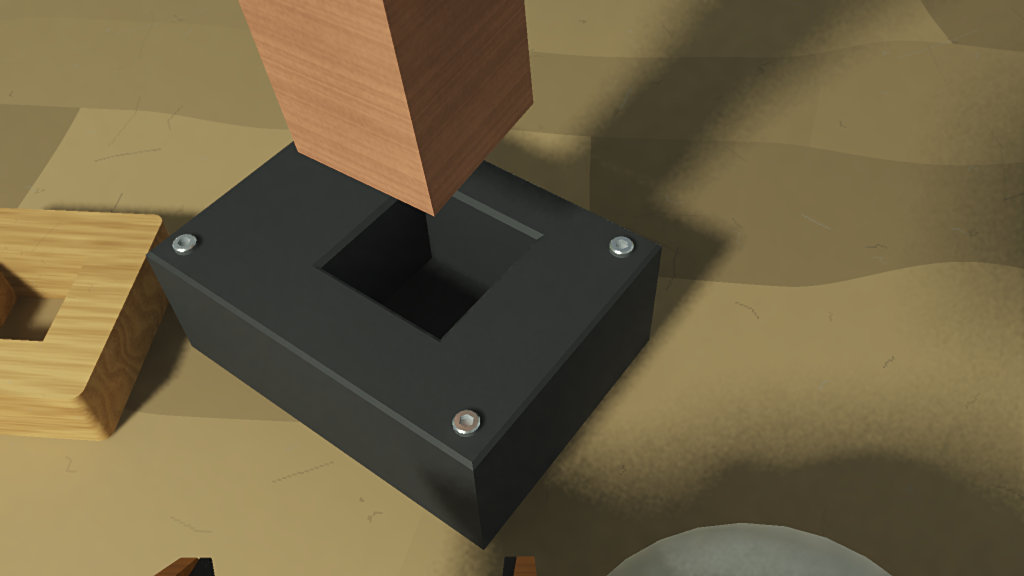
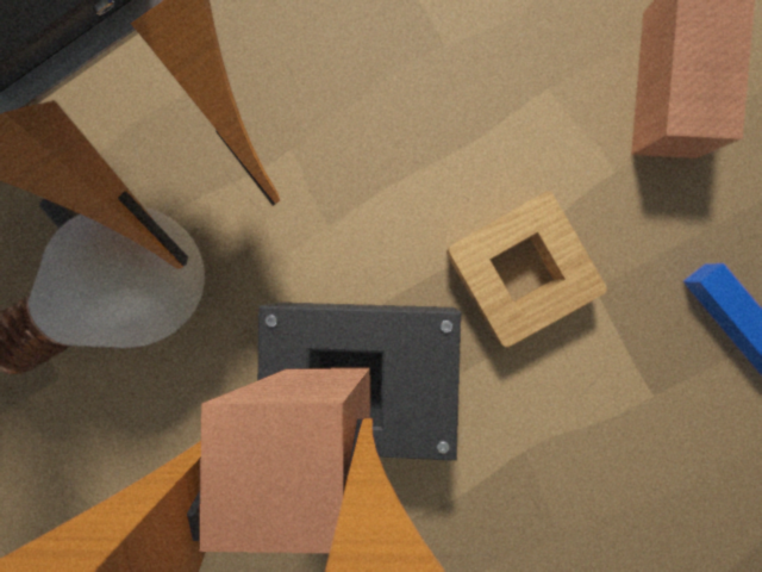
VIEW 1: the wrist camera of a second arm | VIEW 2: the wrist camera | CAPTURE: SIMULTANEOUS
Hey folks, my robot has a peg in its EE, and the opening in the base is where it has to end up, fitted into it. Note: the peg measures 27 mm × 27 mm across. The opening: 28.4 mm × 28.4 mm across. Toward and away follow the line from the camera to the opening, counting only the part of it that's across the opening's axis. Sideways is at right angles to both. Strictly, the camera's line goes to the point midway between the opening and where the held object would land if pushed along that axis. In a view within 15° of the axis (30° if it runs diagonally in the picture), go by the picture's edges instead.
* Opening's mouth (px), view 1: (429, 250)
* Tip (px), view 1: (416, 127)
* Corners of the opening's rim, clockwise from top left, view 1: (319, 264), (419, 176), (536, 235), (439, 336)
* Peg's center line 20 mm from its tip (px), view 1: (392, 24)
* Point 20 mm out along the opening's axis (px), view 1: (416, 169)
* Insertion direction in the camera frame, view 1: [0.03, 0.64, 0.77]
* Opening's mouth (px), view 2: (344, 389)
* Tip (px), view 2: (327, 411)
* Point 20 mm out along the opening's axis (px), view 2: (336, 403)
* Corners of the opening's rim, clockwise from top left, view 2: (308, 350), (382, 353), (380, 427), (307, 424)
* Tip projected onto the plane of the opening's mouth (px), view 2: (341, 389)
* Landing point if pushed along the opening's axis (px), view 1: (434, 252)
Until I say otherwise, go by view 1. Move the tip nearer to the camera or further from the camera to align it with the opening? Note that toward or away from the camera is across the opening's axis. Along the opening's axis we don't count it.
Further
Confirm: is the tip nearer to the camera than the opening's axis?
Yes
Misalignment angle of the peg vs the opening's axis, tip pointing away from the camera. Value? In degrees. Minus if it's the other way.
3.7
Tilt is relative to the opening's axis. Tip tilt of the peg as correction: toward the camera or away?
As correction, the tip should be tilted 3.7° toward the camera.
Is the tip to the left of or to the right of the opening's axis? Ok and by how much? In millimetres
Right, 1.0 mm
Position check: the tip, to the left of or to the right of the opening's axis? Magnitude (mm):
Right, 1.0 mm
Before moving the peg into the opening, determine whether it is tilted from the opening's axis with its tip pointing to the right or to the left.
Right
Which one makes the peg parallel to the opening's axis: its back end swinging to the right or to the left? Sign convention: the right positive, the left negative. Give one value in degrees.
3.7
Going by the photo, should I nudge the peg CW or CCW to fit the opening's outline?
Nudge it 2.7° CW.
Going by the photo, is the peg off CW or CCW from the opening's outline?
It's off 2.7° CCW.
